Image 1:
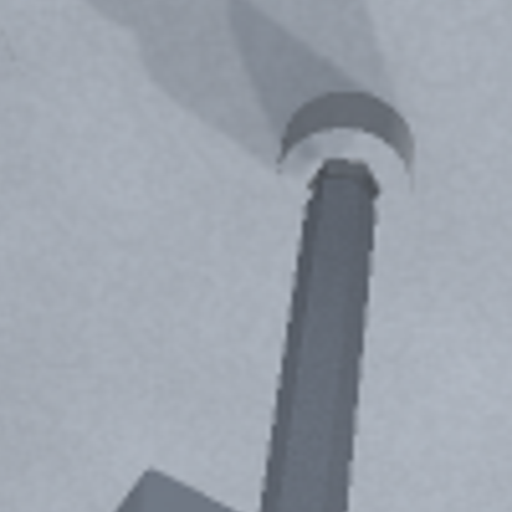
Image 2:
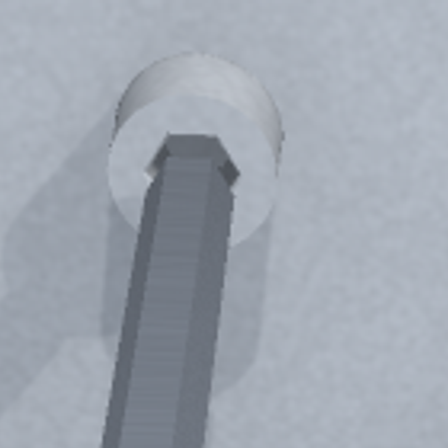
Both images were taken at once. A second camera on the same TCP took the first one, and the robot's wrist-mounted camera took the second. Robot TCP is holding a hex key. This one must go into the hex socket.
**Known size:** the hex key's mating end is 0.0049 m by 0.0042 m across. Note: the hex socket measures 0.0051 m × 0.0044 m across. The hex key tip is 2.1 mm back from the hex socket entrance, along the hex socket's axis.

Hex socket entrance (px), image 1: (343, 189)
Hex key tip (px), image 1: (341, 204)
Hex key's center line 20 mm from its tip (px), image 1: (320, 371)
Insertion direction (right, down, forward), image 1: [0.07, -0.62, 0.79]
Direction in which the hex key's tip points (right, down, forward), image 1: [0.07, -0.62, 0.78]
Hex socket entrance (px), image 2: (192, 175)
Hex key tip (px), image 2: (190, 191)
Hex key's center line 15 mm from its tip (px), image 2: (170, 323)
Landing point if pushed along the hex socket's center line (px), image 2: (193, 175)
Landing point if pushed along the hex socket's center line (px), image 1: (343, 189)
